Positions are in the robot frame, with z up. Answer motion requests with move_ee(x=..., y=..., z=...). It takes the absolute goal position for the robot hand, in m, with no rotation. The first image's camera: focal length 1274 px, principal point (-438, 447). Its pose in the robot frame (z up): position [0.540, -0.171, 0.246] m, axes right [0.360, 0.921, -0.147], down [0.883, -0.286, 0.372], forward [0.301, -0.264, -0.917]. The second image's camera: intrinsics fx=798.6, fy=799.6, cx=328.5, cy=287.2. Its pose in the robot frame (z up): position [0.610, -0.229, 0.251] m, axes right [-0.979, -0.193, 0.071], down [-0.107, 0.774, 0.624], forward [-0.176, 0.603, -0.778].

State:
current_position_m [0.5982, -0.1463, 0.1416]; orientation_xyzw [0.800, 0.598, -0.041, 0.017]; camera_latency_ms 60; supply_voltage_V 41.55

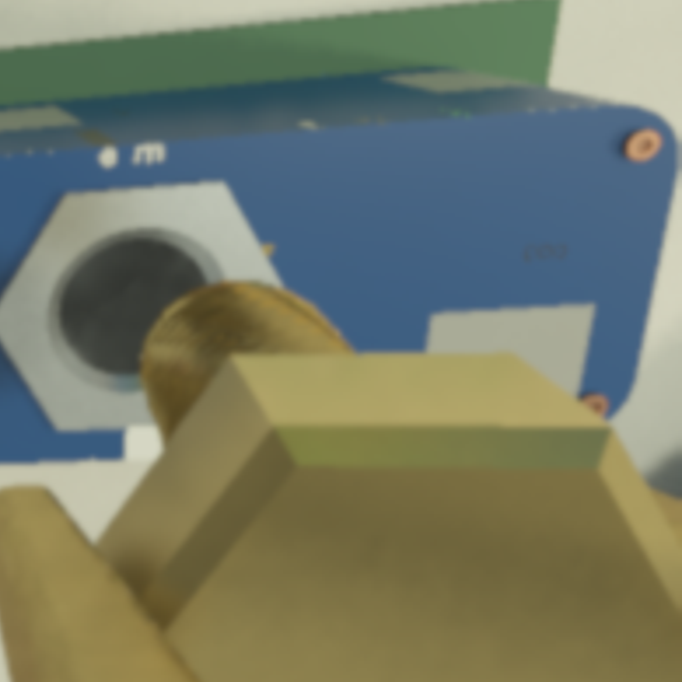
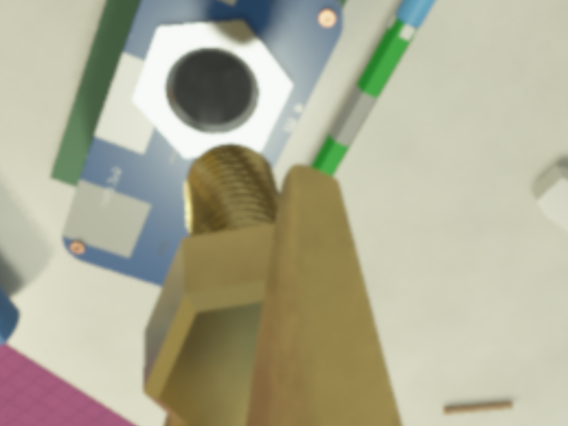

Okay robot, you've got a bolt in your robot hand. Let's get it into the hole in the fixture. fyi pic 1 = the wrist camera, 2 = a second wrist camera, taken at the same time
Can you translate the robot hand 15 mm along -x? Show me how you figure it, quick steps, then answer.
Now at [0.5982, -0.1463, 0.1416]
Move by [-0.0150, 0.0000, 0.0000]
x: 0.5982 - 0.0150 = 0.5832
y: -0.1463 + 0.0000 = -0.1463
z: 0.1416 + 0.0000 = 0.1416
Answer: move_ee(x=0.5832, y=-0.1463, z=0.1416)

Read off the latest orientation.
[0.800, 0.598, -0.041, 0.017]

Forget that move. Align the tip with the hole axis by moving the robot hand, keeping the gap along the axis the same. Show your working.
Now at [0.5982, -0.1463, 0.1416]
Move by [0.0058, -0.0012, 0.0000]
x: 0.5982 + 0.0058 = 0.6040
y: -0.1463 - 0.0012 = -0.1475
z: 0.1416 + 0.0000 = 0.1416
Answer: move_ee(x=0.6040, y=-0.1475, z=0.1416)
